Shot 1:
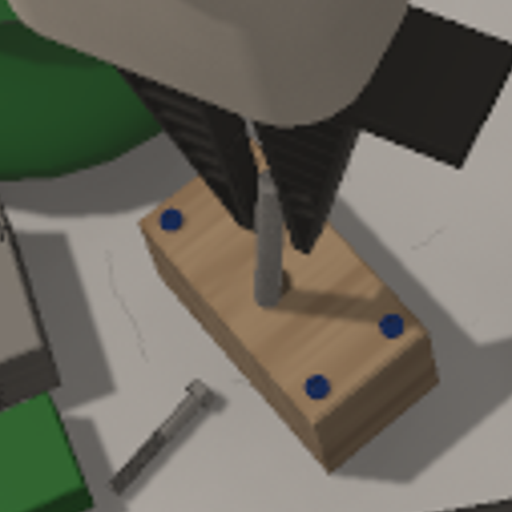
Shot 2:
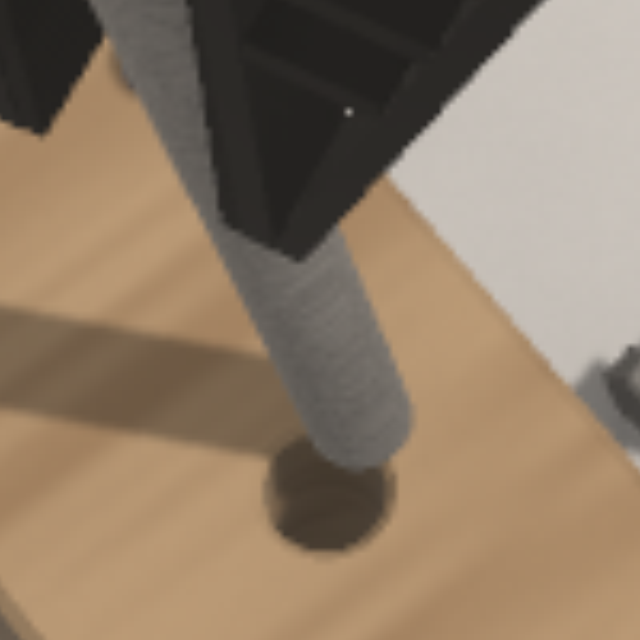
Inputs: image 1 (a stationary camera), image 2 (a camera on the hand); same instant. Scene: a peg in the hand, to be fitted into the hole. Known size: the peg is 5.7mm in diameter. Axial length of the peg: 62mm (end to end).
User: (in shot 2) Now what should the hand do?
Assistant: Tilt the peg's rear end 8° to the right and 4° toward the viewer, pivoting on its tip. Shift the peg 2.2 mm to the left and 3.4 mm toward the viewer. Then slide it straight in.
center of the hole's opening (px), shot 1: [277, 281]
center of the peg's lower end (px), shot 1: [267, 296]
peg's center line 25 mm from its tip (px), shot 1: [269, 252]
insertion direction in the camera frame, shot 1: [0.06, 0.59, 0.81]
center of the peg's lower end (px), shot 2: [361, 420]
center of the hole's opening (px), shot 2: [324, 489]
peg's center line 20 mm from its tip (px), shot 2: [292, 270]
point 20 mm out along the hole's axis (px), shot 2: [312, 368]
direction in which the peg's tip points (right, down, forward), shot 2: [0.15, 0.40, 0.90]
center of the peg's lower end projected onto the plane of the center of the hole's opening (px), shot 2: [361, 424]
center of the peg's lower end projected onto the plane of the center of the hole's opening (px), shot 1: [267, 297]
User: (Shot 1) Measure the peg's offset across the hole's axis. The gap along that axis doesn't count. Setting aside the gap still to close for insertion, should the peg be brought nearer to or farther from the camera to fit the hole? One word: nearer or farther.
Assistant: farther
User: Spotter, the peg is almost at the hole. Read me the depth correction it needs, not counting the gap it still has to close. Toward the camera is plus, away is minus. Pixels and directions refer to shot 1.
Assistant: -2.9 mm
